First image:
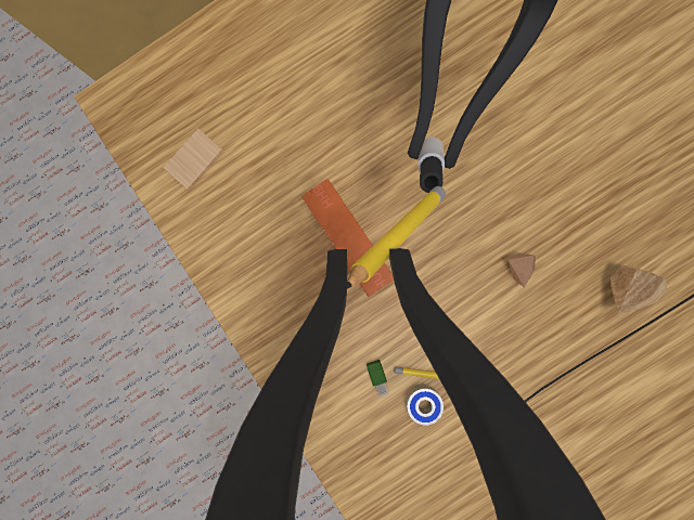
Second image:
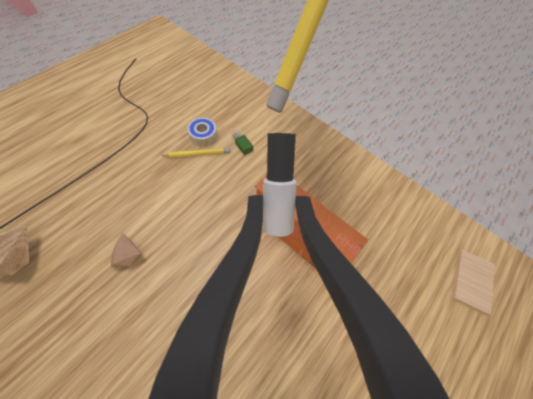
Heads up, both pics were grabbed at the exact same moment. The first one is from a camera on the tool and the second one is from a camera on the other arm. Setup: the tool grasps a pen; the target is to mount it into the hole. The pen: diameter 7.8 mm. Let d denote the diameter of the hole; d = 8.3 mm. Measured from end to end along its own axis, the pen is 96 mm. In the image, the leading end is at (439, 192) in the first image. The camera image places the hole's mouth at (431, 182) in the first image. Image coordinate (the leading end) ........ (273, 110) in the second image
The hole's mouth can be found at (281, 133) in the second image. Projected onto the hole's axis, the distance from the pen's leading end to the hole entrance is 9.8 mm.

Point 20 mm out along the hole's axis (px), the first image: (431, 201)
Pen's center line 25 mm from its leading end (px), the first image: (422, 210)
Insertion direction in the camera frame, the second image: [-0.02, 0.94, 0.33]
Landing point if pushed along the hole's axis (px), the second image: (272, 133)
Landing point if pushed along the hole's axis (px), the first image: (438, 184)
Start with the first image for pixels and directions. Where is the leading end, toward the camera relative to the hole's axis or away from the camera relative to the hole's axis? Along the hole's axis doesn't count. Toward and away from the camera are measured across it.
Away
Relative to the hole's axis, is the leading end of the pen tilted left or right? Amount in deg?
19° right
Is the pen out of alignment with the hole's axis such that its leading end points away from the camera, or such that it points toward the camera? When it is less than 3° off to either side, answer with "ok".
Away
